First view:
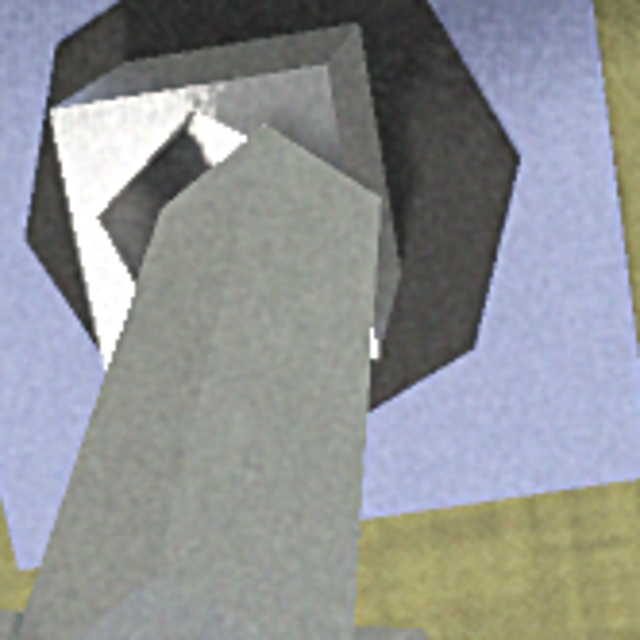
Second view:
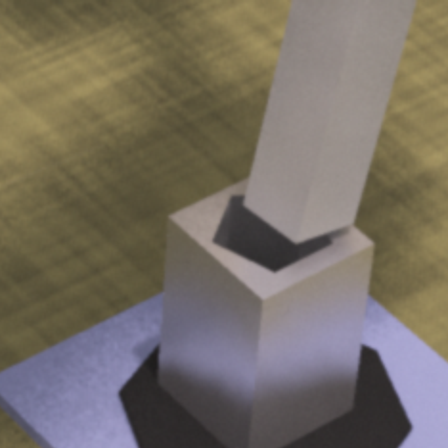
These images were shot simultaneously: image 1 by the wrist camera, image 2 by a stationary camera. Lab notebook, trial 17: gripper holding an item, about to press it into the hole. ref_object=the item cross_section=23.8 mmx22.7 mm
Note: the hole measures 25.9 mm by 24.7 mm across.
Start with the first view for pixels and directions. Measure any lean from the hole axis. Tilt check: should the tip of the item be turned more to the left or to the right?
right
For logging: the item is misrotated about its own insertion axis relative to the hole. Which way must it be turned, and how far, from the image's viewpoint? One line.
counterclockwise 7 degrees
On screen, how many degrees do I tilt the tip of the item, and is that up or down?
7°, down
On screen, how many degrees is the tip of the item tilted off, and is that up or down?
7°, up
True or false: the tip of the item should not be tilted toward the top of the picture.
True
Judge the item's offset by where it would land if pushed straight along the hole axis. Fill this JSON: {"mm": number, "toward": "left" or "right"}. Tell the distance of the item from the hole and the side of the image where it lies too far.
{"mm": 7, "toward": "right"}
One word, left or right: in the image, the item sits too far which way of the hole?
right
